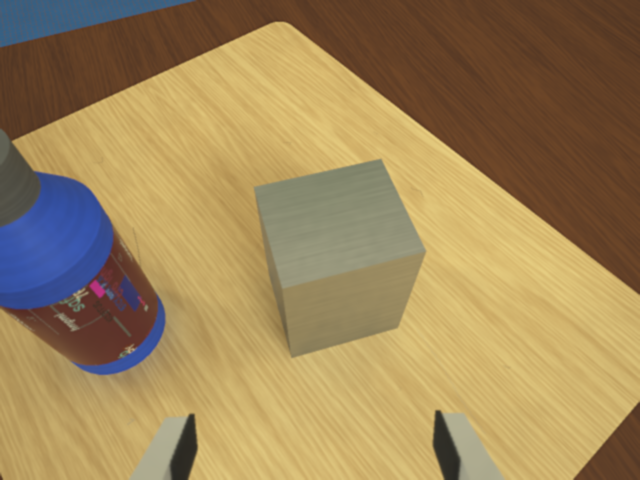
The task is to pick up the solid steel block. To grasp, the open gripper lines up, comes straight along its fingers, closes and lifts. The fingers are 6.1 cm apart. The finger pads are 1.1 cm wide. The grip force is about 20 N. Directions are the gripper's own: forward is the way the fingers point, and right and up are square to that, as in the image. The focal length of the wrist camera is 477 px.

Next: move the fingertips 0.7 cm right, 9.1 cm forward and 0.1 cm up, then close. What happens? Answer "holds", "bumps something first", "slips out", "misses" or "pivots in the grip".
bumps something first

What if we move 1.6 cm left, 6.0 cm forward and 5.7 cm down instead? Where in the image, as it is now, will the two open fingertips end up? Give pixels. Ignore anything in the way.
(202, 448) and (350, 445)

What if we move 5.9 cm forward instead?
(233, 324) and (395, 322)
